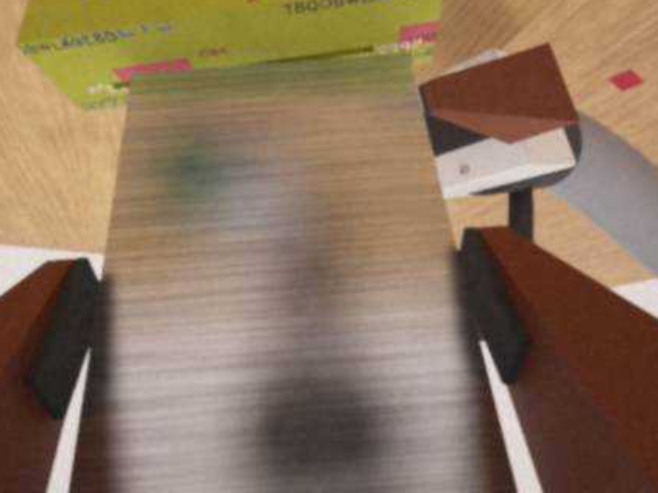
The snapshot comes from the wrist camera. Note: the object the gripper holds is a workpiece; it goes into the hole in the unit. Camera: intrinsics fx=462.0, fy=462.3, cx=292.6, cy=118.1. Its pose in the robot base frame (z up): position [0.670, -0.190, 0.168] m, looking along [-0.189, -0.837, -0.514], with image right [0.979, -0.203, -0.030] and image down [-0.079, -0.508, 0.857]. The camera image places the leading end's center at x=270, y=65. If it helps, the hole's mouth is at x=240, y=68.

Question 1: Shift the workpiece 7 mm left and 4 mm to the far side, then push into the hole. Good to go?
Not yet. Roll the workpiece 6° counterclockwise, as seen from its tail end. Then make that move, and slide it straight in.

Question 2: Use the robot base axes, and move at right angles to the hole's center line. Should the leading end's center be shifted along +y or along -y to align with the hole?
-y

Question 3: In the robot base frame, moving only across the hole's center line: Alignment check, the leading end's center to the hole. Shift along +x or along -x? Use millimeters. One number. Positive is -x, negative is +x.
8

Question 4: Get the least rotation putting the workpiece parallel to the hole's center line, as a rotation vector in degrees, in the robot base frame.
[0, 0, 0]

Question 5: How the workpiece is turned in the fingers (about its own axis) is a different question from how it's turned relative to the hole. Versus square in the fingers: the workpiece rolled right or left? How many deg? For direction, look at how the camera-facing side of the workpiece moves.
0°

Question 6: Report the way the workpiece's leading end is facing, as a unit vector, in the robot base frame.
[-0.09, 0.00, -1.00]

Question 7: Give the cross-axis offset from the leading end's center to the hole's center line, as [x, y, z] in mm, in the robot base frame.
[-8.1, -1.7, 0.8]

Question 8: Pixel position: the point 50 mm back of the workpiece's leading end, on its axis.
x=279, y=274

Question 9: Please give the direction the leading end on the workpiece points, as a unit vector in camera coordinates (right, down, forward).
[-0.06, -0.85, 0.53]

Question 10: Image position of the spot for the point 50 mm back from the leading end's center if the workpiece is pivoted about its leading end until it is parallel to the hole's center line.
x=281, y=274
